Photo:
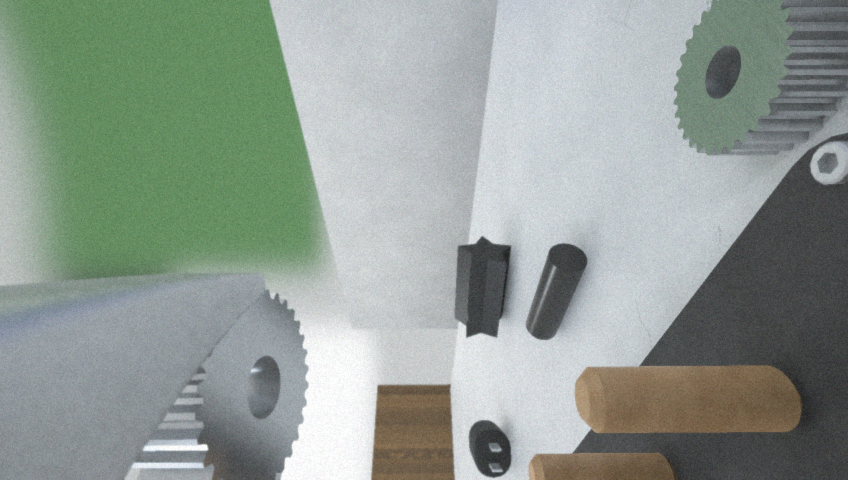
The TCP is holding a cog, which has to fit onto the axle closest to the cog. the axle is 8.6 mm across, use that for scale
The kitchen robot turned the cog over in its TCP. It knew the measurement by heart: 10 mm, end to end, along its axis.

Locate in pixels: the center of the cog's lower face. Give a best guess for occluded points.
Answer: (264, 386)
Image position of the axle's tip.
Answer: (581, 398)
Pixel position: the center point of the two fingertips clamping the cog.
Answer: (251, 371)
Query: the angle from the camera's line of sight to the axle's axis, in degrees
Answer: 70.5
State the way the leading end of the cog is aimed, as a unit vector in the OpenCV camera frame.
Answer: [0.98, -0.10, -0.18]
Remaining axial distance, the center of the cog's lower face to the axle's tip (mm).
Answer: 45 mm
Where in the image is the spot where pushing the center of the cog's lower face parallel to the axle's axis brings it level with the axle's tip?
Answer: (572, 384)
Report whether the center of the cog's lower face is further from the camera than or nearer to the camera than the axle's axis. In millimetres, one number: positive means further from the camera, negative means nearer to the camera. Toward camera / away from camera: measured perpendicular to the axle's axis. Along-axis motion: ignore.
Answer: +3
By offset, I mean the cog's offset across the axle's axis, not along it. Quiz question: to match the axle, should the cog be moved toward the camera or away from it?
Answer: Toward it
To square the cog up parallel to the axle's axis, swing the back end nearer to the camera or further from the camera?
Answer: nearer
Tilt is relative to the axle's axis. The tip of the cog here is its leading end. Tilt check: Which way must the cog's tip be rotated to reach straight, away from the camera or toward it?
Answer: The tip must be rotated 11.8° away from the camera.
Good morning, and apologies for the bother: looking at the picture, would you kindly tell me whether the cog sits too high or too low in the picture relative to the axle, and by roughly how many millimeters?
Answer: Too high, by 2 mm
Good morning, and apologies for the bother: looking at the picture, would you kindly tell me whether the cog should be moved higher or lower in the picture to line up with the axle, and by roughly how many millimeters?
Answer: Lower, by 2 mm
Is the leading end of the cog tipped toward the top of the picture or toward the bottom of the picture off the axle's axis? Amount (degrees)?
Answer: 1.3° up
